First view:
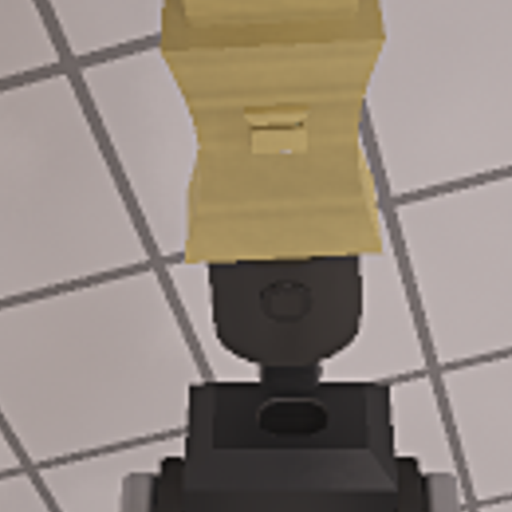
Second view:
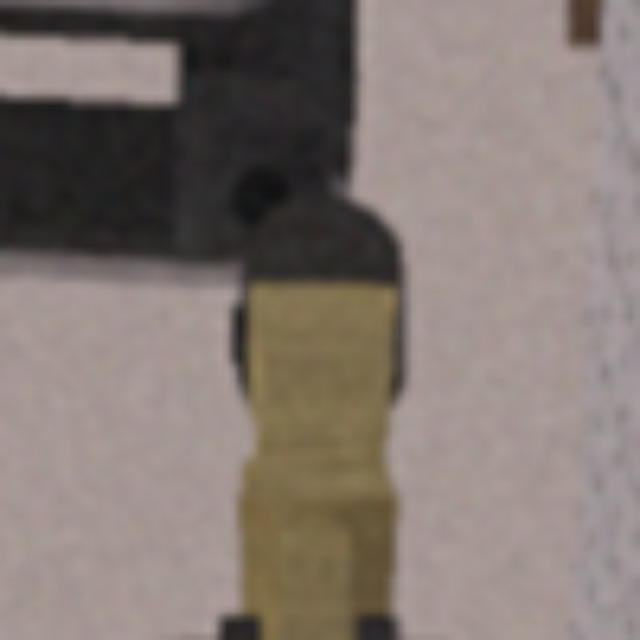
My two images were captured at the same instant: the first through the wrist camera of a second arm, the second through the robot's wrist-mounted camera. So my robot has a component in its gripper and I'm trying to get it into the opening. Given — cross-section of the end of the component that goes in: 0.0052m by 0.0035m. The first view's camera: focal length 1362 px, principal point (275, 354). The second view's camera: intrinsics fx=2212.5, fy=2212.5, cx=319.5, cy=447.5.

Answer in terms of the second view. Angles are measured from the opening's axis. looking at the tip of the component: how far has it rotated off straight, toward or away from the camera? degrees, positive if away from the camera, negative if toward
+3°

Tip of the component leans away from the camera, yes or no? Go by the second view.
Yes

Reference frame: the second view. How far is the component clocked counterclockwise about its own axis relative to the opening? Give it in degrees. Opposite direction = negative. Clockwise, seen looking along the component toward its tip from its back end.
2

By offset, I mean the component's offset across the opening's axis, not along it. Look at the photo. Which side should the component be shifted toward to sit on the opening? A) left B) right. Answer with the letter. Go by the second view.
A

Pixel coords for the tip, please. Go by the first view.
(290, 377)

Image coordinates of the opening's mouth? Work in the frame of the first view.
(293, 415)

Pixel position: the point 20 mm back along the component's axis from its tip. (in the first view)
(280, 181)

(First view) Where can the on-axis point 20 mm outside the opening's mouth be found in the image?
(295, 215)

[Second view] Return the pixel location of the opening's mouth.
(262, 200)

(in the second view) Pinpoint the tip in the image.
(325, 202)

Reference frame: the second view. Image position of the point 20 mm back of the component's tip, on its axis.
(320, 412)

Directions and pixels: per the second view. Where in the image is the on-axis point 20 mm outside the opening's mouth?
(258, 419)

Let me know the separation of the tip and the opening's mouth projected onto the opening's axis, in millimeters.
0.3 mm

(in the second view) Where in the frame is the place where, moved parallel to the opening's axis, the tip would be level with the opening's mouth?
(324, 200)

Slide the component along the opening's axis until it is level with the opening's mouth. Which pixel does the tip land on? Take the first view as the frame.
(290, 379)
